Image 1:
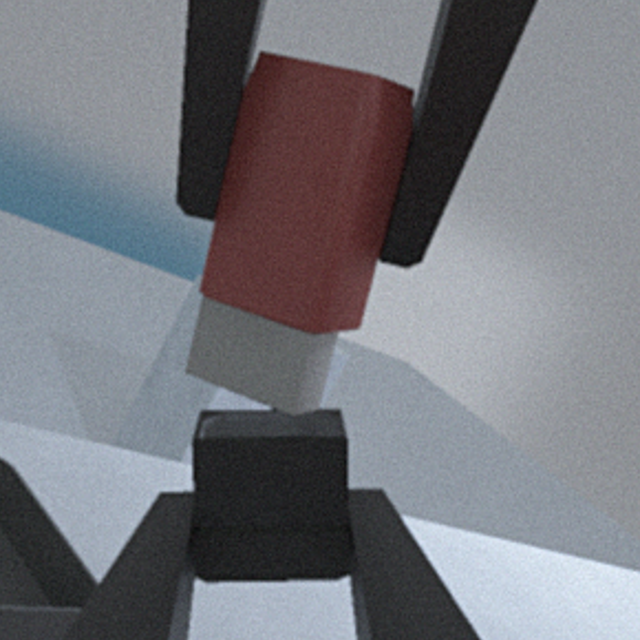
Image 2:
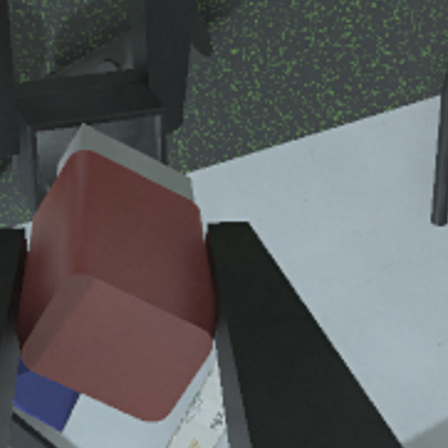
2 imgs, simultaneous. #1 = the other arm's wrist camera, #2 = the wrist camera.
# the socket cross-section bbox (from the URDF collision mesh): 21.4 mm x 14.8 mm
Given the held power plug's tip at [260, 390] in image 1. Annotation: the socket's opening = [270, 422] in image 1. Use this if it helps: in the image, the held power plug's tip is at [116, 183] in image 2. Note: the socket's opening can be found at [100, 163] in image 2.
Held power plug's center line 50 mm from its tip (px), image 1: [335, 78]
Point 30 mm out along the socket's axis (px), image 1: [267, 235]
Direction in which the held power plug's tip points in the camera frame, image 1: [-0.23, 0.95, 0.19]
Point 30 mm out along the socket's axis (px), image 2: [148, 239]
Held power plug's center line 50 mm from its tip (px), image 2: [117, 345]
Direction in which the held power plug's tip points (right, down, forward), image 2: [-0.05, -0.34, 0.94]
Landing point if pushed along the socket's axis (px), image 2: [109, 172]
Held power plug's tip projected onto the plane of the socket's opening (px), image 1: [261, 419]

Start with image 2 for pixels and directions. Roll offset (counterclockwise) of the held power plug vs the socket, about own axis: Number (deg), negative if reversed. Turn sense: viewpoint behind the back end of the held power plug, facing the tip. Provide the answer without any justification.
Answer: -31

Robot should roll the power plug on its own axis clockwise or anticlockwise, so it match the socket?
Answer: anticlockwise

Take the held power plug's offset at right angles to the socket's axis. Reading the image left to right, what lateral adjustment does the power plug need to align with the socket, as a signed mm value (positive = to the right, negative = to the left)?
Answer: -1.6 mm

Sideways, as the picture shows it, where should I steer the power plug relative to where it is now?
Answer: Further left

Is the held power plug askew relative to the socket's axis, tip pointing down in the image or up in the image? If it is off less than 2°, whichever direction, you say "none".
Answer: none

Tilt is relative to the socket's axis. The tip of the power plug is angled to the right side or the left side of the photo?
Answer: It is angled to the right side.

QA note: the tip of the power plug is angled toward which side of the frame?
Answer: Right

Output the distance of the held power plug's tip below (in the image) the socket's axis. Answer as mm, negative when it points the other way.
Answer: 1.9

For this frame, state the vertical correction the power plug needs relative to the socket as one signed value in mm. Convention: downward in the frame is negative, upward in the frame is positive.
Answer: +1.9 mm

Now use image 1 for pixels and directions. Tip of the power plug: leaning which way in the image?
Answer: Left

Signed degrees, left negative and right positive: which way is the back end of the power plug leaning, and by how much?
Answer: +14°
